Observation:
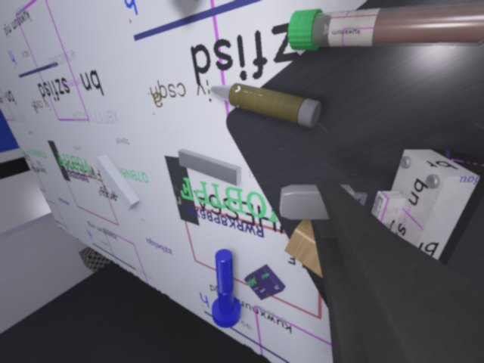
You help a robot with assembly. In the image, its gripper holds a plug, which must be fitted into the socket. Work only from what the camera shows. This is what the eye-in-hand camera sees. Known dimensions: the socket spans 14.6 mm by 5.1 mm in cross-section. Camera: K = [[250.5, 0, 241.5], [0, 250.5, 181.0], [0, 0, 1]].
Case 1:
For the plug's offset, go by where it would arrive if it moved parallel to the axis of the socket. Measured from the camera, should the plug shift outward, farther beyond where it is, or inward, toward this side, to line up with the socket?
Inward

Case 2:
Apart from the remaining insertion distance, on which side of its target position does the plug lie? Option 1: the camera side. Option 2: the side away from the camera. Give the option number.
2

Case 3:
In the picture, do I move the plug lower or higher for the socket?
Move it lower in the picture.

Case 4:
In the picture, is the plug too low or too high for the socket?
It's too high in the picture.

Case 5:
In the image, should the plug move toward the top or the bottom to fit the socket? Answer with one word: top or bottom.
bottom
